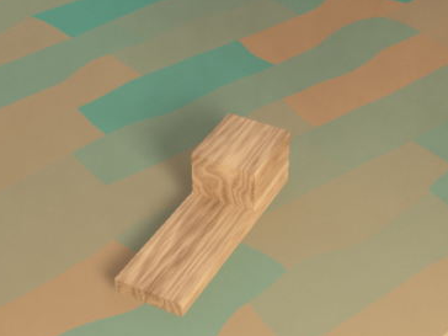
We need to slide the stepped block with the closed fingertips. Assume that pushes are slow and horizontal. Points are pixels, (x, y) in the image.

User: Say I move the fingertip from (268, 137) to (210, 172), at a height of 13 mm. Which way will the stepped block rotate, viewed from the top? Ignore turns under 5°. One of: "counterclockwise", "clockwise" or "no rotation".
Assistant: counterclockwise
